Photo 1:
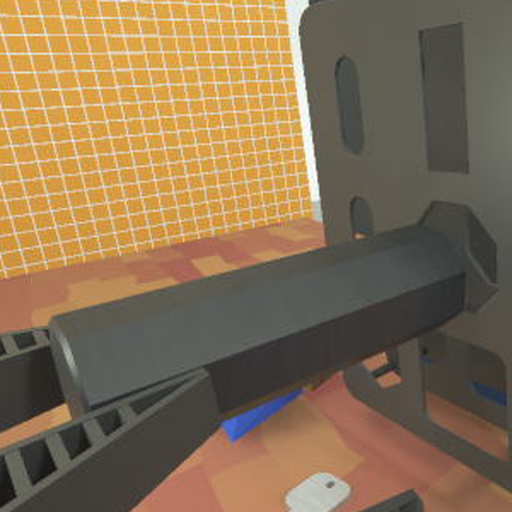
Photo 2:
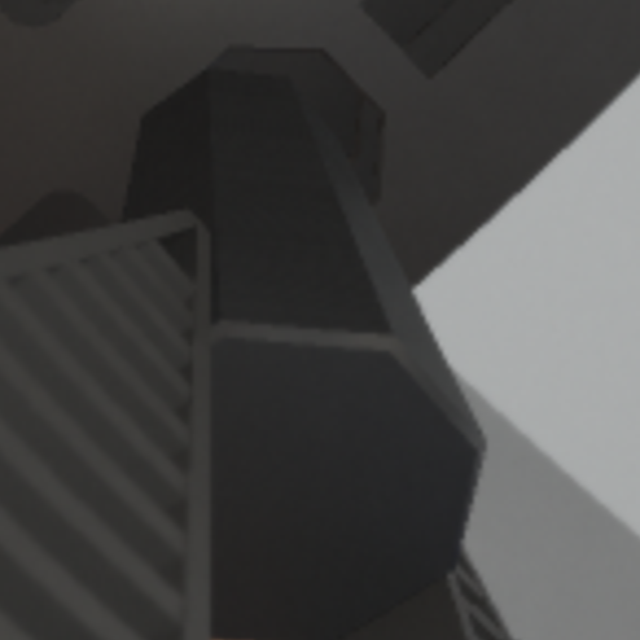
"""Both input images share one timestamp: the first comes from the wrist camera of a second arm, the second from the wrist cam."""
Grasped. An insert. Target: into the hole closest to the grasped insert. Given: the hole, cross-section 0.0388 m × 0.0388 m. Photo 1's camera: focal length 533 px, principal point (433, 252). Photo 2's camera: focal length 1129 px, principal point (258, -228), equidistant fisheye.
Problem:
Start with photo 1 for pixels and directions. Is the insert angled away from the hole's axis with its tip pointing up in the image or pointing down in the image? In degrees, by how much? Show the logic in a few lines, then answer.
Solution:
Tip at (431, 274)
50 mm back along its center line: (306, 317)
If it were straight, that would be at (307, 320)
The difference has a component of 3.4 px up in the image
At about 3.42 px/mm, that's 3.4 / 3.42 = 1.0 mm
Its back end leans asin(1.0 / 50) = 1° that way, so its tip points down in the image
So: Down, 1 degree
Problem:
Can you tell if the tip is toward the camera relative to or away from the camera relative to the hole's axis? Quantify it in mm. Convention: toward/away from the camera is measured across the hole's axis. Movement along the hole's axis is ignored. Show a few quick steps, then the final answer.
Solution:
Photo 1: tip at (431, 274), hole at (452, 259)
Photo 2: tip at (234, 165), hole at (272, 155)
Let g be the gap along the axis, d the offset away from photo 1's camera, and s the offset downward in photo 1
s ≈ 2.5 mm
In photo 1 it looks 9.1 mm out along the axis: 0.74 g + 0.67 d - 0.01 s = 9.1
In photo 2 it looks -6.8 mm across the axis (right is positive): -0.84 d - 0.55 s = -6.8
Solving: g = 6.5 mm, d = 6.5 mm
So: Away, 6.5 mm
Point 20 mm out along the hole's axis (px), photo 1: (410, 274)
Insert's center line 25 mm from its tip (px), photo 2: (240, 209)
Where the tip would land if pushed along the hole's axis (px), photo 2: (234, 155)
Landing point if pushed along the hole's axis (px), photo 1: (443, 269)
